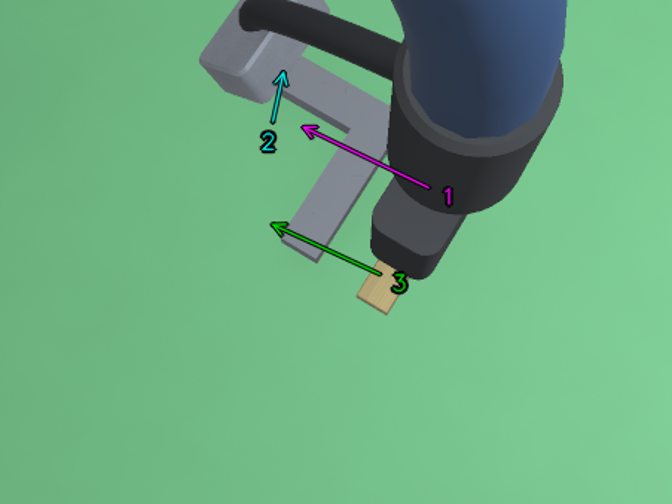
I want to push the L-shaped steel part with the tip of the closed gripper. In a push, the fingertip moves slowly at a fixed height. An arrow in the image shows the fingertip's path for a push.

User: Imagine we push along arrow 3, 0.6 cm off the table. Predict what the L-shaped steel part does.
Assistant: It slides, and turns clockwise by about 25° (seen from above).
